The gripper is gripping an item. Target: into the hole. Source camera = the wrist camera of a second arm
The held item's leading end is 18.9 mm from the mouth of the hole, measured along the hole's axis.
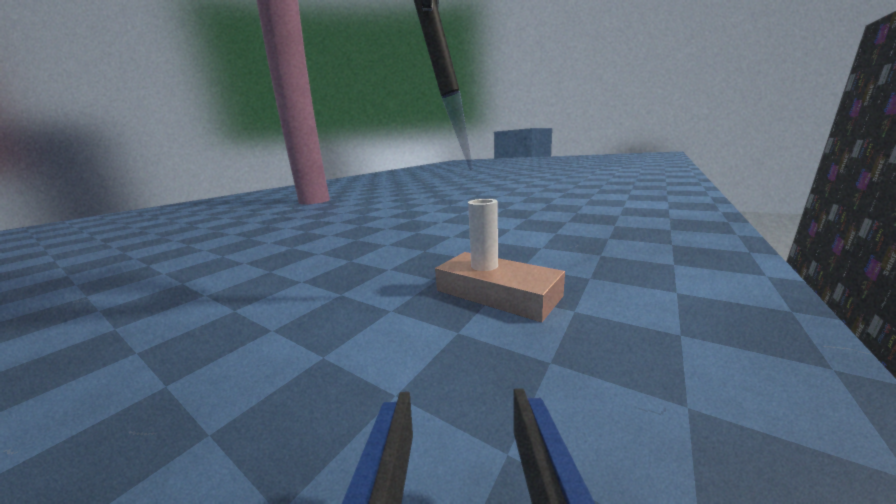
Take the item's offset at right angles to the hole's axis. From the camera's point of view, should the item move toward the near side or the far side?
Toward the far side.

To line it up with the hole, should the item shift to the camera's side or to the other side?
the other side

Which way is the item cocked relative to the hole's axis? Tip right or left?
Right

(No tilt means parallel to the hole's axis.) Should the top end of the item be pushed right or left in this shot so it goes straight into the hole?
Right.

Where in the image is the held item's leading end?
(471, 169)

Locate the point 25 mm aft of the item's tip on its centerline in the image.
(457, 118)

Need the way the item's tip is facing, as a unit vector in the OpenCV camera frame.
[0.30, 0.90, 0.31]

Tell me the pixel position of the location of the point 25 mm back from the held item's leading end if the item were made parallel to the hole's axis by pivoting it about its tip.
(469, 116)

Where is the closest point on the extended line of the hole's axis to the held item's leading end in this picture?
(481, 166)

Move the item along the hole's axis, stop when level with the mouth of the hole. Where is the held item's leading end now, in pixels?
(472, 205)
